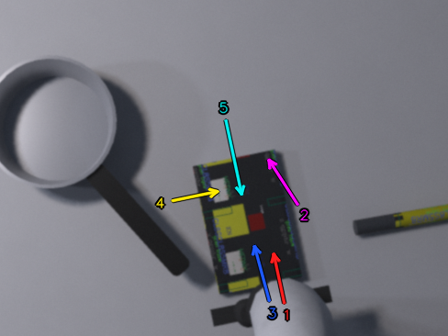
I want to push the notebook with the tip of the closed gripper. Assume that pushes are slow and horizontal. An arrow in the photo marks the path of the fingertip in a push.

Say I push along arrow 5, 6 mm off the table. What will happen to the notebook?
It slides along with almost no turn.
